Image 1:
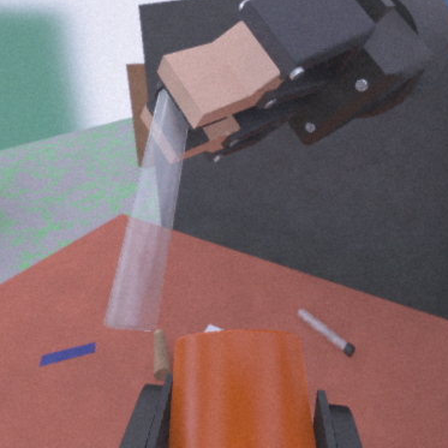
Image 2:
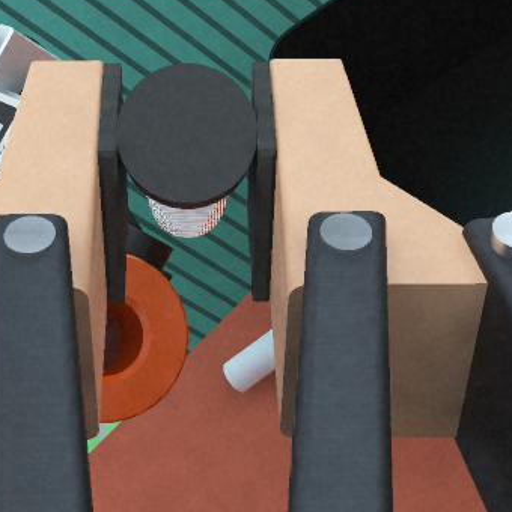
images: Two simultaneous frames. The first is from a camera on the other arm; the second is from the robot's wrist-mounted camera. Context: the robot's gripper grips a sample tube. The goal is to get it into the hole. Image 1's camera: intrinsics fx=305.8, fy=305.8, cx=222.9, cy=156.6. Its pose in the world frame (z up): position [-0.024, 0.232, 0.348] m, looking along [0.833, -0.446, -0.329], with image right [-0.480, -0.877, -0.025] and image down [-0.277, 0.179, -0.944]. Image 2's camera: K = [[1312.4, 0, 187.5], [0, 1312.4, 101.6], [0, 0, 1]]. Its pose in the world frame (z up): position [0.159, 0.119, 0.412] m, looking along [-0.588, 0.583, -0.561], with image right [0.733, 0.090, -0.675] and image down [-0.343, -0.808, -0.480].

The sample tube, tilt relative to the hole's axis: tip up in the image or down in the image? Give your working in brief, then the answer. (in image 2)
Tip at (187, 201)
50 mm back along its center line: (187, 163)
If it were straight, that would be at (250, 152)
The difference has a component of 12.5 px down in the image
At about 8.29 px/mm, that's 12.5 / 8.29 = 1.5 mm
Its back end leans asin(1.5 / 50) = 2° that way, so its tip points up in the image
So: Up
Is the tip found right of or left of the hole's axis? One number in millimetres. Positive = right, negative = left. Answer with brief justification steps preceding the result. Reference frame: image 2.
Tip at (187, 201), hole at (105, 336)
Gap along the axis ≈ 3.1 mm
Pushed straight in, it lands at (184, 203)
Its miss has a component of 78.8 px right
Scale that way ≈ 6.34 px/mm
Offset = 78.8 / 6.34 = 12.4 mm
So: 12.4
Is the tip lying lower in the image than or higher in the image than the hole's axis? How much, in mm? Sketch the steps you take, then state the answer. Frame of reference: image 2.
Tip at (187, 201), hole at (105, 336)
Gap along the axis ≈ 3.1 mm
Pushed straight in, it lands at (184, 203)
Its miss has a component of 133.6 px up in the image
Scale that way ≈ 6.41 px/mm
Offset = 133.6 / 6.41 = 20.8 mm
So: Higher, 20.8 mm
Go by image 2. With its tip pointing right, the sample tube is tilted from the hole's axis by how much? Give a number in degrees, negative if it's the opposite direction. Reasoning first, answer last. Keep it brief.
Tip at (187, 201)
50 mm back along its center line: (187, 163)
If it were straight, that would be at (250, 152)
The difference has a component of 62.7 px left
At about 8.25 px/mm, that's 62.7 / 8.25 = 7.6 mm
Its back end leans asin(7.6 / 50) = 9° that way, so its tip points right
So: 9
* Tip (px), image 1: (129, 329)
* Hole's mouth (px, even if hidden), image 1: (237, 340)
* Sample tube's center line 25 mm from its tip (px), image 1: (150, 222)
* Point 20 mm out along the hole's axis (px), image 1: (233, 249)
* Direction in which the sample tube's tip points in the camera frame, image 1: [-0.07, 0.85, -0.52]
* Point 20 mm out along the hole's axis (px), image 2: (118, 333)
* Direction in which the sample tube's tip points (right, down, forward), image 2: [0.00, 0.16, 0.99]
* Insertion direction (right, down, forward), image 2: [-0.15, 0.19, 0.97]
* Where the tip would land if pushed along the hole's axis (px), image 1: (127, 345)
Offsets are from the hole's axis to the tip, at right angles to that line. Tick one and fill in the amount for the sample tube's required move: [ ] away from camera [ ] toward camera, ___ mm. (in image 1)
Toward camera, 5.4 mm
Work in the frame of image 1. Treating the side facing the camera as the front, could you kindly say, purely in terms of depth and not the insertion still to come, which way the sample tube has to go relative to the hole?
Toward the front
